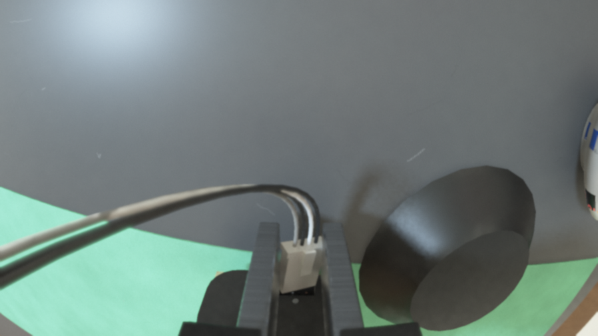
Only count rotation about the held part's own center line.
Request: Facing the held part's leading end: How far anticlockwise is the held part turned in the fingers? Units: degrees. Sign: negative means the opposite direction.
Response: -27
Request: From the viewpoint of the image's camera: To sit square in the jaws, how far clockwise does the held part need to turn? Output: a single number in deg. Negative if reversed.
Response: 27
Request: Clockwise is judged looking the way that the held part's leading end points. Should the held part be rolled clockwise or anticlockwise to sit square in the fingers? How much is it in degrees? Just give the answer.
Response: Clockwise, 27°
